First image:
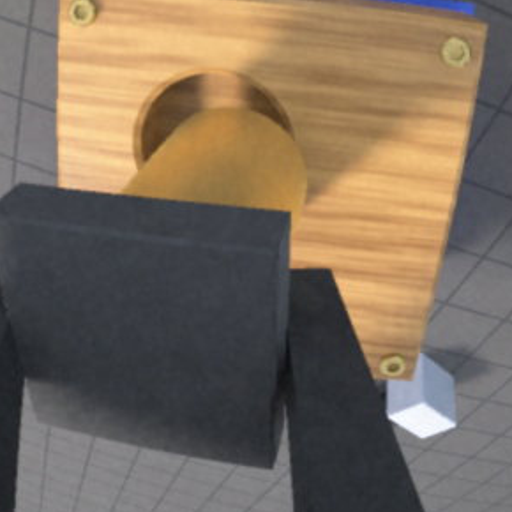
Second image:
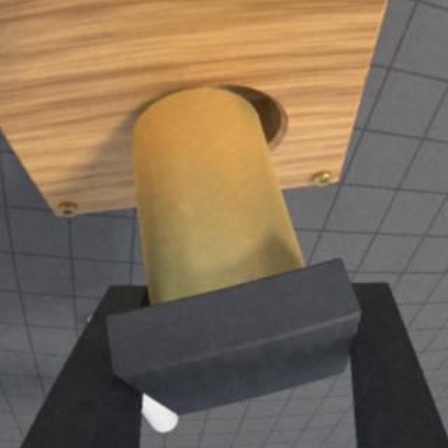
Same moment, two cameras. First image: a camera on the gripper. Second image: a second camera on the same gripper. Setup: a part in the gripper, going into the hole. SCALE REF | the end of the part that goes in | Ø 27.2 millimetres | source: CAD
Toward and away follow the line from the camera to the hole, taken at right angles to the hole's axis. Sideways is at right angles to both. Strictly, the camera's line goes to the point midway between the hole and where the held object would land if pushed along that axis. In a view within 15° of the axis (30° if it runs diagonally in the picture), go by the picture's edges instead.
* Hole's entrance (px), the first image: (212, 149)
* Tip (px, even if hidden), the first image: (235, 173)
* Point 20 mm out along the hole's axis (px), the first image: (189, 188)
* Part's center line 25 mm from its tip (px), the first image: (196, 241)
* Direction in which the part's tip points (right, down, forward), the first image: [0.19, -0.36, 0.91]
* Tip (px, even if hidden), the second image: (195, 131)
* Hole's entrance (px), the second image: (218, 133)
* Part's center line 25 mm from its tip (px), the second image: (215, 233)
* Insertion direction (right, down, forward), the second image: [-0.22, -0.85, 0.48]
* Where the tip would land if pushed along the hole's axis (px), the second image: (194, 125)
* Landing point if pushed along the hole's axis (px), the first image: (236, 171)
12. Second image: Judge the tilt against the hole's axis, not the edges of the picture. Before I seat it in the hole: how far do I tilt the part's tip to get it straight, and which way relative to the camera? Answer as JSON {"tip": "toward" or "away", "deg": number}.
{"tip": "toward", "deg": 5}
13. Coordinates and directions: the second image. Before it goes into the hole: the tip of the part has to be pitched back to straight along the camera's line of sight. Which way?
Toward the lens
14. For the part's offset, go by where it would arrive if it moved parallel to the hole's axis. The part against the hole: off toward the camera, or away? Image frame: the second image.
toward the camera
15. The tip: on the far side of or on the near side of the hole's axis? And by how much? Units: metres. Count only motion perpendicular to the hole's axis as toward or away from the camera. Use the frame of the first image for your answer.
0.002 m to the far side
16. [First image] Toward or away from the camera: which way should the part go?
Toward the camera
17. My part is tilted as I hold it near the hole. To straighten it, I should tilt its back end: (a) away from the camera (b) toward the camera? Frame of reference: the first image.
b
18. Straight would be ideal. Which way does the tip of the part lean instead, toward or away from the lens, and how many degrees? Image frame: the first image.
Toward the lens, 6°
